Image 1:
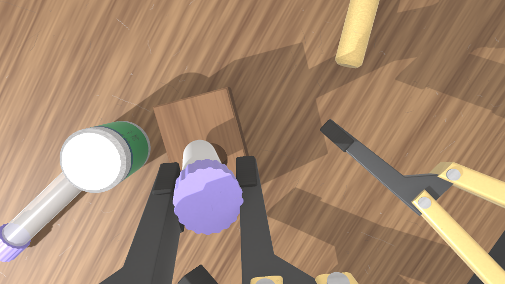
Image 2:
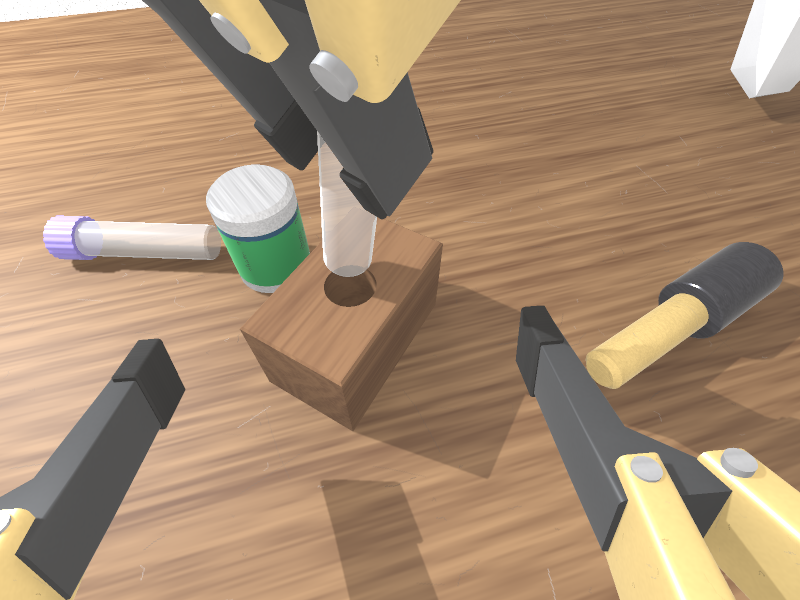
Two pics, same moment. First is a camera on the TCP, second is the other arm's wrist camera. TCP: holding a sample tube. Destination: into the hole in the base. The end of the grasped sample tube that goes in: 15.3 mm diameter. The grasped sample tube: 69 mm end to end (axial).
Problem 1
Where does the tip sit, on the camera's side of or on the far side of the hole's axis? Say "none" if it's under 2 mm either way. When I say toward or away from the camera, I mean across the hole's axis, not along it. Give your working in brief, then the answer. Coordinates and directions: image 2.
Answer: Image 2: tip at (347, 257), hole at (350, 285)
Image 1: tip at (199, 155), hole at (210, 159)
Let g be the gap along the axis, d the offset away from image 2's camera, and s the offset to the right in image 2
s ≈ 0.4 mm
In image 2 it looks 8.7 mm out along the axis: 0.61 g + 0.79 d = 8.7
In image 1 it looks -5.5 mm across the axis (right is positive): -0.99 d + 0.12 s = -5.5
Solving: g = 7.0 mm, d = 5.6 mm
Final answer: Far side

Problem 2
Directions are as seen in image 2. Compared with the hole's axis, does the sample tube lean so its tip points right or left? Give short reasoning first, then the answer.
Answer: Tip at (347, 257)
20 mm back along its center line: (349, 217)
If it were straight, that would be at (340, 210)
The difference has a component of 7.2 px right
At about 3.59 px/mm, that's 7.2 / 3.59 = 2.0 mm
Its rear end leans asin(2.0 / 20) = 6° that way, so its tip points left
Final answer: Left

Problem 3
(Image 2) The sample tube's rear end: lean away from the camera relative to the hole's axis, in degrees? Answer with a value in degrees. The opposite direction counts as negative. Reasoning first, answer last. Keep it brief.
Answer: If it were straight, the sample tube would be seen about 42° from end-on
It's seen about 34° from end-on
Its rear end leans 42 - 34 = 8° towards the camera, so its tip points away from the camera
Final answer: -8

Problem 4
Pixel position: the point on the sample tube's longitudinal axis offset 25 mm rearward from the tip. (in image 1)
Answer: (201, 167)

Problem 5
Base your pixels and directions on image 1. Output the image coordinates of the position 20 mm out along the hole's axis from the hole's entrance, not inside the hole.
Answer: (205, 169)

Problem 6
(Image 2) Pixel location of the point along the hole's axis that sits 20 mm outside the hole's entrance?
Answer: (344, 242)

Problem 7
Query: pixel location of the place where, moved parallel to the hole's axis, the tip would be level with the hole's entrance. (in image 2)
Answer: (349, 272)

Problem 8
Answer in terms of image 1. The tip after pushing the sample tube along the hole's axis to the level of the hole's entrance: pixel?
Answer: (201, 152)
